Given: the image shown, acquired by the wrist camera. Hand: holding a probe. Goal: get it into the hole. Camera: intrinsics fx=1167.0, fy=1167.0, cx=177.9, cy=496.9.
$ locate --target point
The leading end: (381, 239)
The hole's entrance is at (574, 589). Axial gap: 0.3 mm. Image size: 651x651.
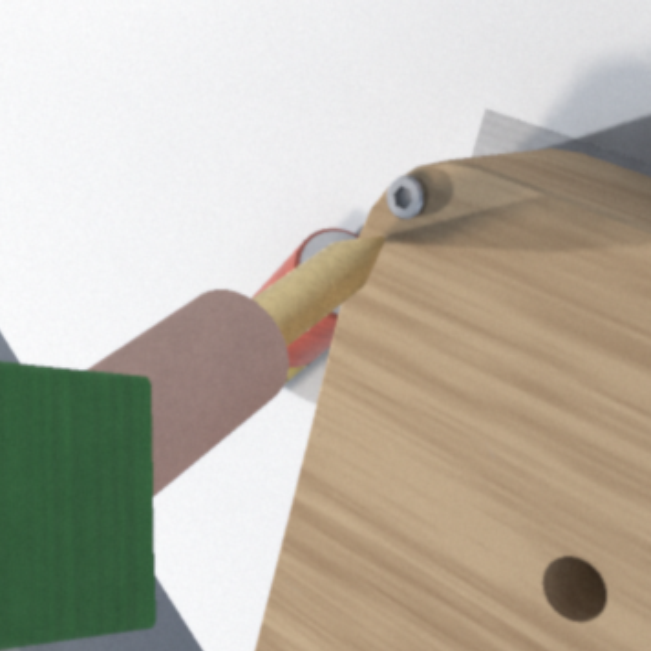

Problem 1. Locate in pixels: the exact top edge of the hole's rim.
(562, 556)
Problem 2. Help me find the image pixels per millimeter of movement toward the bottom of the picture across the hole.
9.6
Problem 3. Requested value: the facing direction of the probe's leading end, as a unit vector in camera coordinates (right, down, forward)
[0.57, -0.48, 0.66]
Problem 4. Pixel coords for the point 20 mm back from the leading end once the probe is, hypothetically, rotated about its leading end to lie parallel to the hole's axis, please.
(260, 261)
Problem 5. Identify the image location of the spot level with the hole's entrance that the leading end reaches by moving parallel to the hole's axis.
(383, 239)
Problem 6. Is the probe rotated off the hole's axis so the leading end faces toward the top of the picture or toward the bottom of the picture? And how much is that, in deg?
15 degrees up
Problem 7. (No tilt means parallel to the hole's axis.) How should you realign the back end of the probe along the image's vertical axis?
Tilt it up
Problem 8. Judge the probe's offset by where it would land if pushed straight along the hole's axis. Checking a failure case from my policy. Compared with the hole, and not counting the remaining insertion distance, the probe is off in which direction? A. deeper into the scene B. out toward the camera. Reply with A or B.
A
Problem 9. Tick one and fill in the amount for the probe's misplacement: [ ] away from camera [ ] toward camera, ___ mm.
Away from camera, 7.0 mm
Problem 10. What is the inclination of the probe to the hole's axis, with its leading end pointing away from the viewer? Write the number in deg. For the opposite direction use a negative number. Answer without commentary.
+2
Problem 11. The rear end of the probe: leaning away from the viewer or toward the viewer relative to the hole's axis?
Toward
